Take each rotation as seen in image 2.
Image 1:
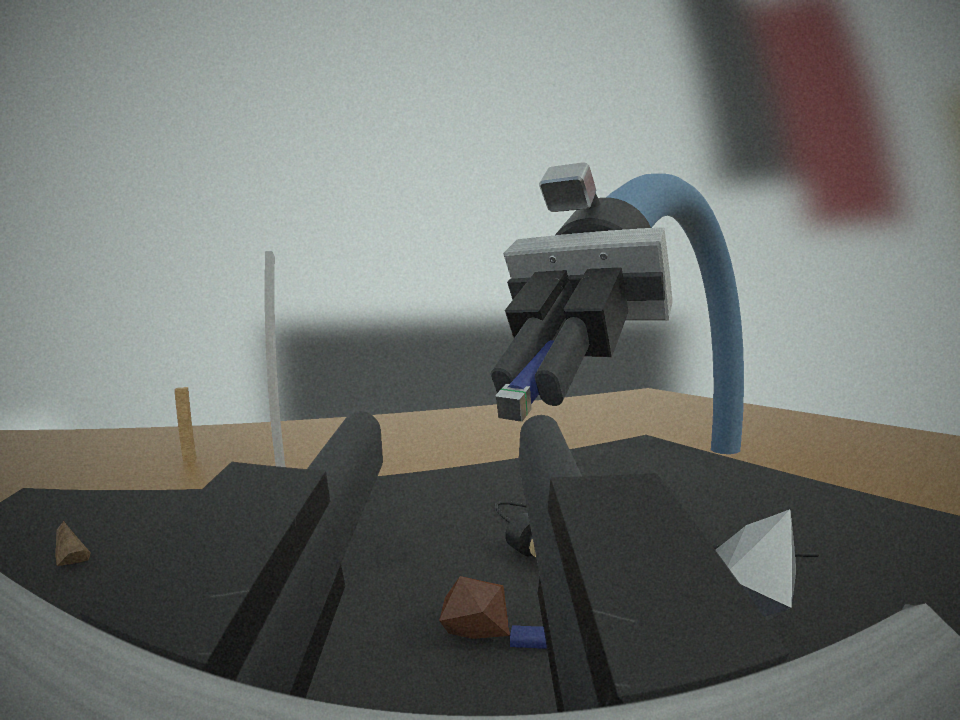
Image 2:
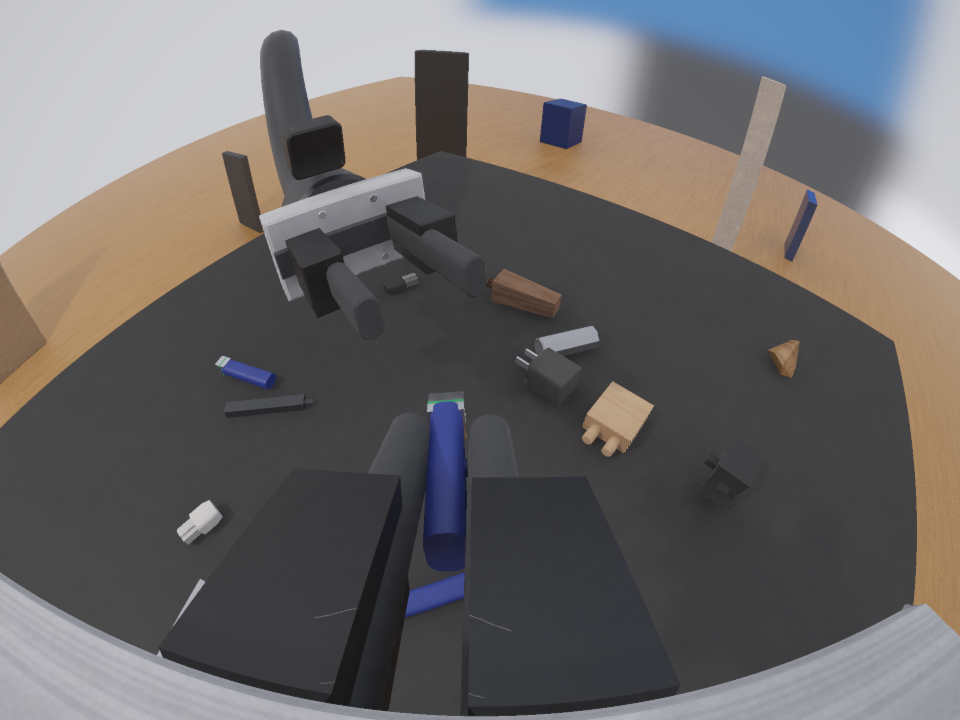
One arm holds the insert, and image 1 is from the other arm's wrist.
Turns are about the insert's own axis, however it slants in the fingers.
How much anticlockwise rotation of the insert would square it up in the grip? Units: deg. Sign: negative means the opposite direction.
-5
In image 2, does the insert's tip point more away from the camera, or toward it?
Away
